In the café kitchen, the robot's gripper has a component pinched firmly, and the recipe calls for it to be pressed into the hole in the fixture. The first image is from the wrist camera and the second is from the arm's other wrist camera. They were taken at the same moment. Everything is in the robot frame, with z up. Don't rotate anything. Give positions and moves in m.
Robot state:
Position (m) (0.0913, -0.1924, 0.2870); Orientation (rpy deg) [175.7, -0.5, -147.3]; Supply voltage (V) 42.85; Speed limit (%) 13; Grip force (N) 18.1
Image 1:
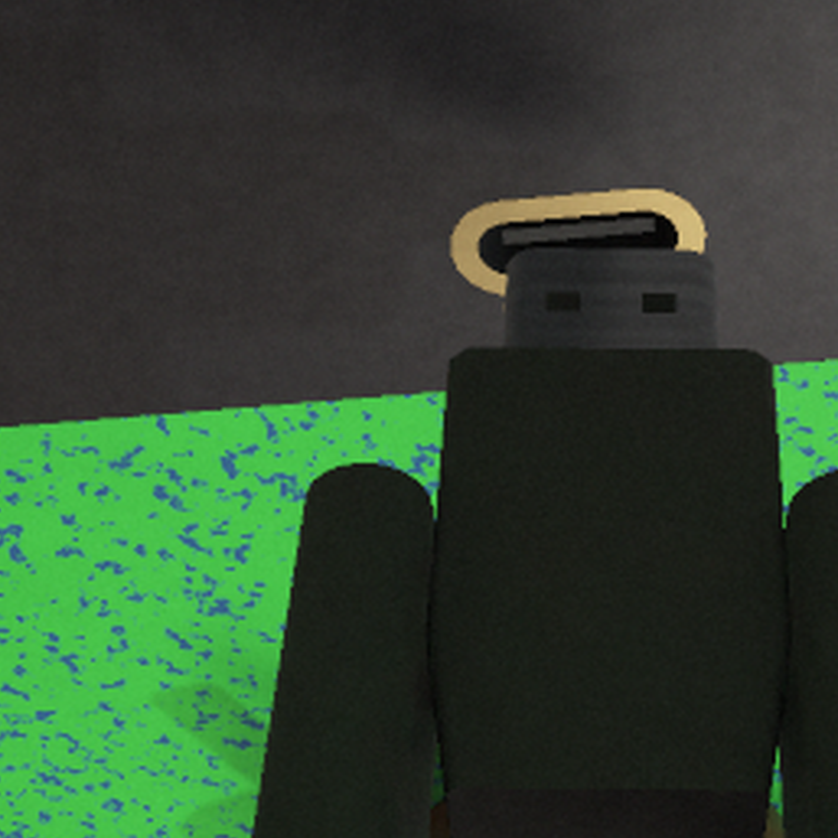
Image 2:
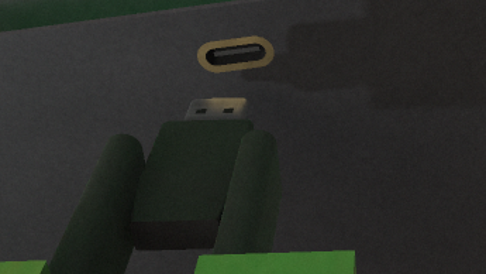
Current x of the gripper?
0.0913
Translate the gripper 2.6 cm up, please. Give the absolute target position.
(0.0913, -0.1924, 0.3130)
